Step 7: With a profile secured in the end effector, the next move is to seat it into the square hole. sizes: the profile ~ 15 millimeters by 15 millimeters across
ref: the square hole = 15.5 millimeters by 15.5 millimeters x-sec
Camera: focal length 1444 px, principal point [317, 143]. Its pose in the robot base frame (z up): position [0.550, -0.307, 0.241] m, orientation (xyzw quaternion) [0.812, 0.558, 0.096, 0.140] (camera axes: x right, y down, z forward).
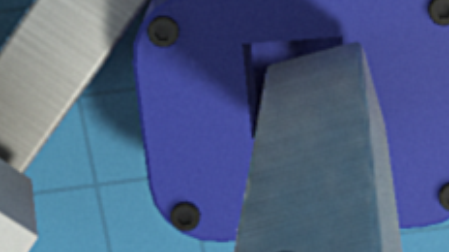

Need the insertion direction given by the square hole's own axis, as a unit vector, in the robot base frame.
[0.00, 0.00, -1.00]

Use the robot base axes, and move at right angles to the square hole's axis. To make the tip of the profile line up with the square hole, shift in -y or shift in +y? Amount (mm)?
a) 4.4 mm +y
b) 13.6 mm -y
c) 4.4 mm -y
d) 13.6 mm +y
c

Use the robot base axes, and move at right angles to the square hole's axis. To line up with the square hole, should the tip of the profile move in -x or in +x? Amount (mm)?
-x, 1.6 mm

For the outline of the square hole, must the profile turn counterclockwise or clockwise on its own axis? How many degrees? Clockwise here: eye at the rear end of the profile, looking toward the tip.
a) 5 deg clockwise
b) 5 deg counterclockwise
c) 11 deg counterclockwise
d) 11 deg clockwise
d

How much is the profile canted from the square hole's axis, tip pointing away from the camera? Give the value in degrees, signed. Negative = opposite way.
4

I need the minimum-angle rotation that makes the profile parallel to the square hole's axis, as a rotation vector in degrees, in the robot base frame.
[1, 4, 0]

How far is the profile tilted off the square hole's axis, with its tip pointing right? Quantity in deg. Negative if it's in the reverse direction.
1
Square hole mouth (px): [296, 87]
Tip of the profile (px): [326, 100]
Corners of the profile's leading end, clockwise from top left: [265, 66], [360, 40], [387, 132], [292, 158]
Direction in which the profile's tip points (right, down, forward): [0.01, -0.28, 0.96]
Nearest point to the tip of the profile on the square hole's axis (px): [295, 100]
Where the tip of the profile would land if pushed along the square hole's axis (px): [326, 87]
